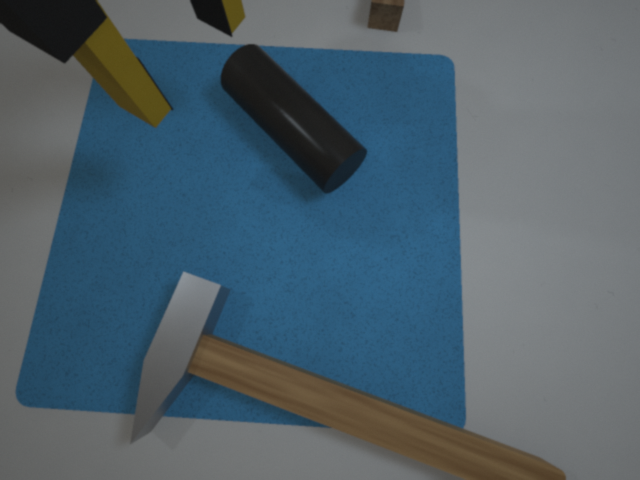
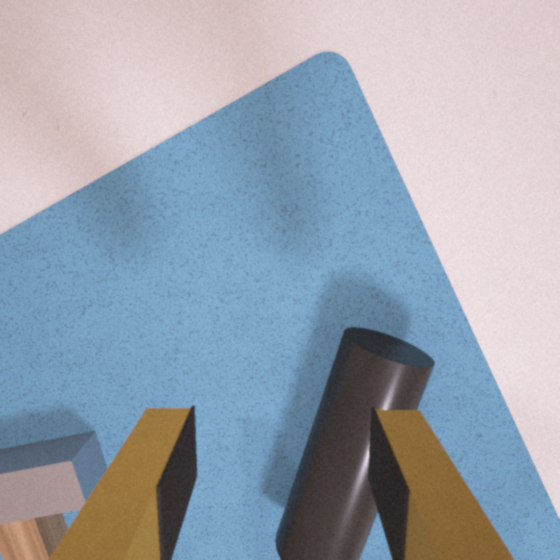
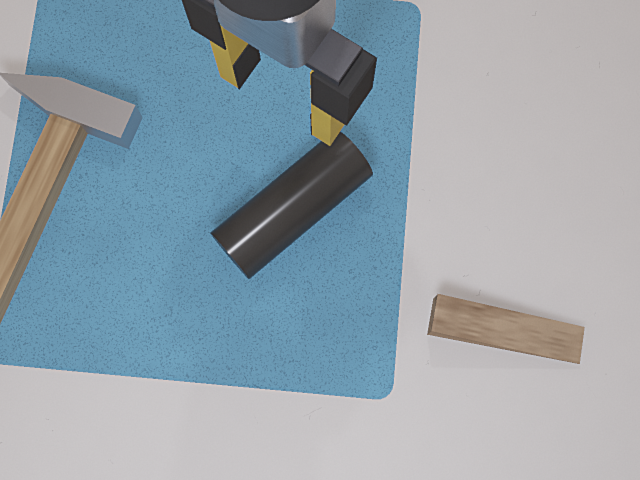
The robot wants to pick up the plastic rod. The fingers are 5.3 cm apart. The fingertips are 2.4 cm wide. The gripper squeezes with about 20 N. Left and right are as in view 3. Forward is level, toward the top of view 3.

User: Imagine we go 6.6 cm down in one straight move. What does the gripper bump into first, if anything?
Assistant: The plastic rod
